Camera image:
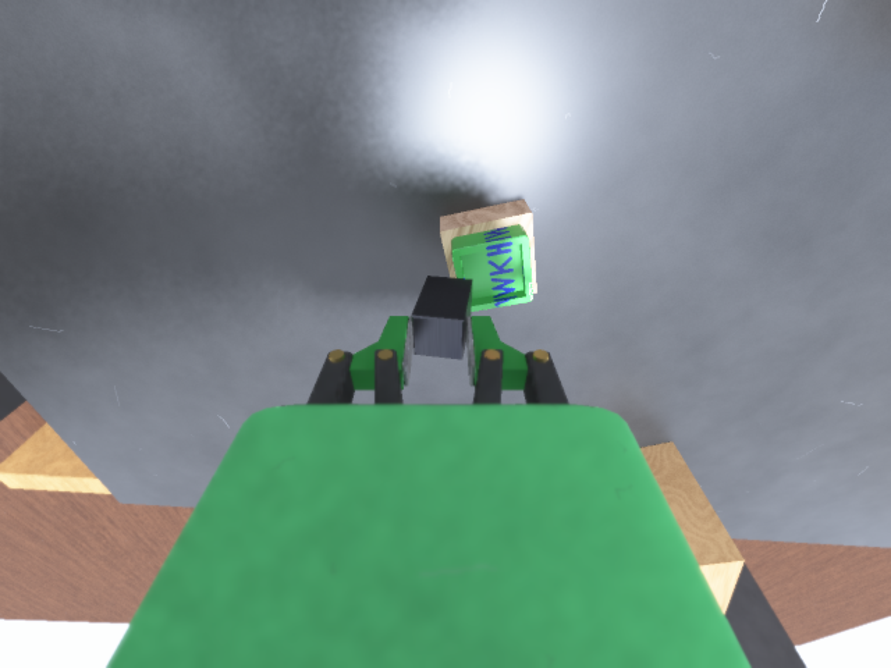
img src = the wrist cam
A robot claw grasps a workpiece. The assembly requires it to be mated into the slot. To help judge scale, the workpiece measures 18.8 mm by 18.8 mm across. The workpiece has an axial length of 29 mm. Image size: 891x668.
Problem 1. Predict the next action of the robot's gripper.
Swing the workpiece's tail end 10 degrees to the right, pivoting on its tip. Turn it 12 degrees anticlockwise, as seen from its tail end. Move the workpiece 20.1 mm to the right. Then push it straight in.

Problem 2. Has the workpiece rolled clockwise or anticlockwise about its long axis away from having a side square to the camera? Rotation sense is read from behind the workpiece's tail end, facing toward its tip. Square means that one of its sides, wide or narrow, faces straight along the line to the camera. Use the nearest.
anticlockwise

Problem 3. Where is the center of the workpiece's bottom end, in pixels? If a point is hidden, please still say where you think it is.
(450, 296)

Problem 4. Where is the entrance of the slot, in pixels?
(494, 277)

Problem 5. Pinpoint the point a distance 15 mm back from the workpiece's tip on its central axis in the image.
(444, 316)

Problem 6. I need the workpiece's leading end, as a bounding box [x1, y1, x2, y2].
[429, 276, 471, 314]

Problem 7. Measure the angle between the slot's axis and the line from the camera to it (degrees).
29 degrees

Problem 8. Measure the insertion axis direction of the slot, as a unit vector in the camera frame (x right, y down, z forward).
[0.00, -0.61, 0.79]

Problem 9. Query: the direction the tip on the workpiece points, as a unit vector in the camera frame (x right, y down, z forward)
[0.17, -0.62, 0.76]

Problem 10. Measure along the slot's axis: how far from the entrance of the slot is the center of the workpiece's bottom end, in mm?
10.3 mm

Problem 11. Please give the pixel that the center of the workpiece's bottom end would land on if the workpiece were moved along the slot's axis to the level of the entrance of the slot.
(449, 284)
